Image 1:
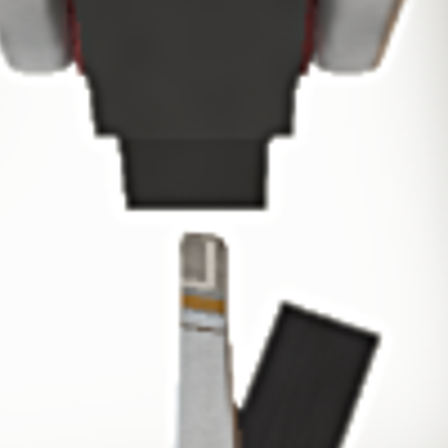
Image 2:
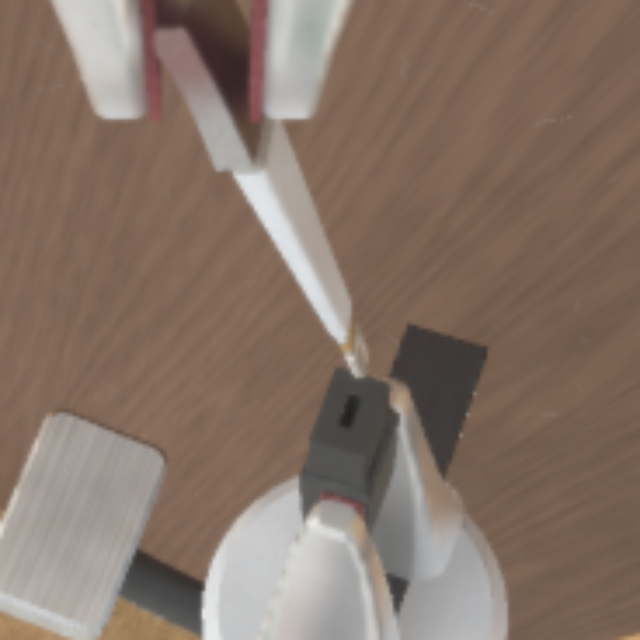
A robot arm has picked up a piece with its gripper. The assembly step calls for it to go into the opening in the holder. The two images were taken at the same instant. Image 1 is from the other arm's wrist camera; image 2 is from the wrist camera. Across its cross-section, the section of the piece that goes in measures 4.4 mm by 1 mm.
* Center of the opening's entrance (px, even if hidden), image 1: [195, 166]
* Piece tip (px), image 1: [202, 235]
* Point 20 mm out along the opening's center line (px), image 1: [198, 271]
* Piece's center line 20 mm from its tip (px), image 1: [205, 368]
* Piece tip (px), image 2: [364, 366]
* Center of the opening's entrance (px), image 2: [350, 411]
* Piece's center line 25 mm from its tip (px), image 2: [314, 264]
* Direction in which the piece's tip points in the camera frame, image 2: [0.31, 0.34, 0.89]
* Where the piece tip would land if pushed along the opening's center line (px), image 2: [362, 412]
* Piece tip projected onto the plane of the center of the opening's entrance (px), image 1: [201, 146]
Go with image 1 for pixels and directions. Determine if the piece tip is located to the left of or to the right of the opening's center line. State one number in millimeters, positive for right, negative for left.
+0.5
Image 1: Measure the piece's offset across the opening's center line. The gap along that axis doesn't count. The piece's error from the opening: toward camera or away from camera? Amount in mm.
Away from camera, 1.7 mm.
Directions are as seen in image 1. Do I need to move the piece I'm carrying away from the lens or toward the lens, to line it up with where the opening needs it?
I need to move it toward the lens.
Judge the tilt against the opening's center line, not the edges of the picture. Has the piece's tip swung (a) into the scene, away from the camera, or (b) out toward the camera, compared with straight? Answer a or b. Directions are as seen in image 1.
a
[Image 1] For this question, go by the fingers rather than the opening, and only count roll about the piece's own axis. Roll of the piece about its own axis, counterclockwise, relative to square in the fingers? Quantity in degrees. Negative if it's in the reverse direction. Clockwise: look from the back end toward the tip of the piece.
-10
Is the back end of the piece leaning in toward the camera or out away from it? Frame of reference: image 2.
away
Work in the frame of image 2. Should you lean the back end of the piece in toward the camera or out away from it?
toward
